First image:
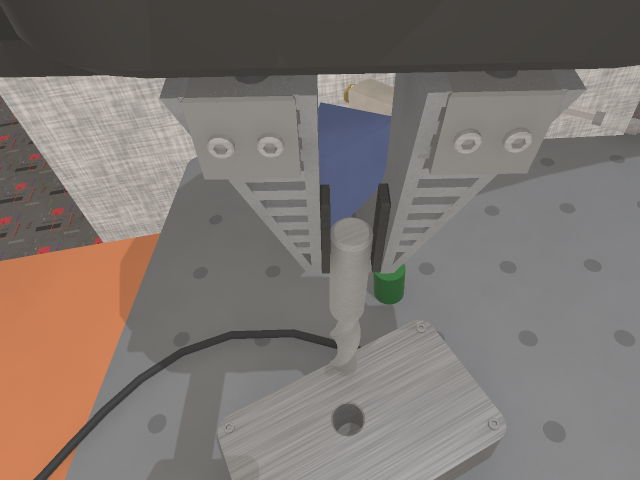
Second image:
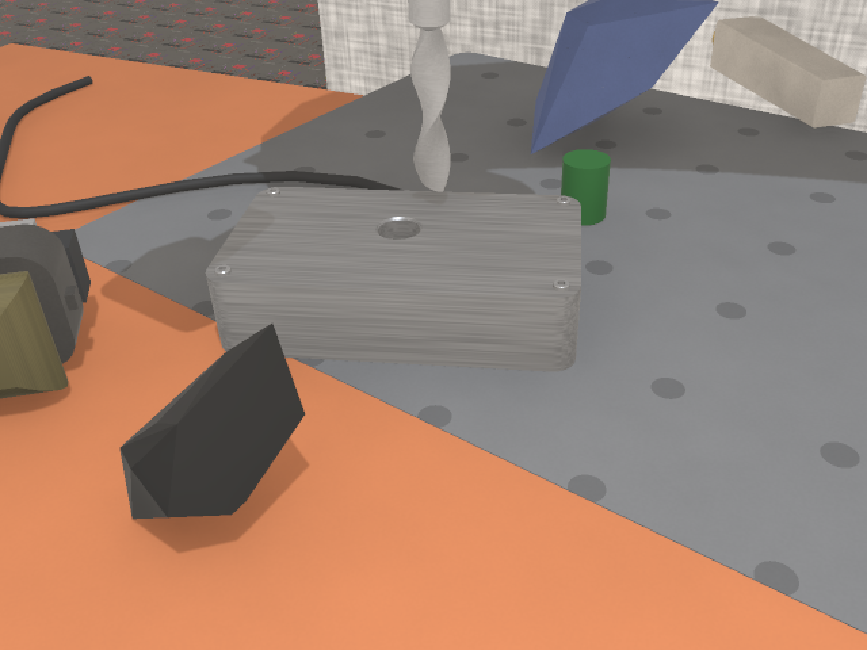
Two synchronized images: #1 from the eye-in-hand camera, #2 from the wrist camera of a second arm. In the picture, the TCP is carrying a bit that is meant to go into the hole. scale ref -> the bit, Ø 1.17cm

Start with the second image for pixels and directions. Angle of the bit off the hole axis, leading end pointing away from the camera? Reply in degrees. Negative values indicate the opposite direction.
7

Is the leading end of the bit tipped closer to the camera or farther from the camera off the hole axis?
farther

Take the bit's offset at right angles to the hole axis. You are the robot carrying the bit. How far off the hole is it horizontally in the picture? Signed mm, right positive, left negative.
+11.2 mm

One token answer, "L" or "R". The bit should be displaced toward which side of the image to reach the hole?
L

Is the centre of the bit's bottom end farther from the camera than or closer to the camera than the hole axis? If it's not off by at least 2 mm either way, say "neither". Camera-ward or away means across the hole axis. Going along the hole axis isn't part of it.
farther

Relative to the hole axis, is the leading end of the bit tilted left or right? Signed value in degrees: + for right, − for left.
-1
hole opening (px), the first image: (347, 418)
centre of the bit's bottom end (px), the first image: (343, 366)
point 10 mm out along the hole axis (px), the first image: (346, 409)
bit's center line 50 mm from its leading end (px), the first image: (346, 312)
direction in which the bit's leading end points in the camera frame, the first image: [0.02, 0.60, 0.80]
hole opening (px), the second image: (398, 227)
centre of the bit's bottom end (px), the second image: (432, 183)
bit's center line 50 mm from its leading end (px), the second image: (429, 31)
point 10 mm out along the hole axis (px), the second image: (396, 198)
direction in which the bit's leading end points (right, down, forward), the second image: [0.00, 0.75, 0.67]
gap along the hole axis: 6.4 mm
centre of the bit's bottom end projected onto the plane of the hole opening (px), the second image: (433, 201)
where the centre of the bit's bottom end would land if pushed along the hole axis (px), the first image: (343, 373)

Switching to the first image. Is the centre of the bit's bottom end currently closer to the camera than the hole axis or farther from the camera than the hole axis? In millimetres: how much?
farther, 20.1 mm

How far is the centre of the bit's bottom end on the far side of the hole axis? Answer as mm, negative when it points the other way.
20.1

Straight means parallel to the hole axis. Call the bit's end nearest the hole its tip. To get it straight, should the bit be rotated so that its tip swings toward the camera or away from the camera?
Toward the camera

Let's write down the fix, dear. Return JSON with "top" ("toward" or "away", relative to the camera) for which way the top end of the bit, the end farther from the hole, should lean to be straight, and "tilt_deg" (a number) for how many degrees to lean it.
{"top": "away", "tilt_deg": 5}
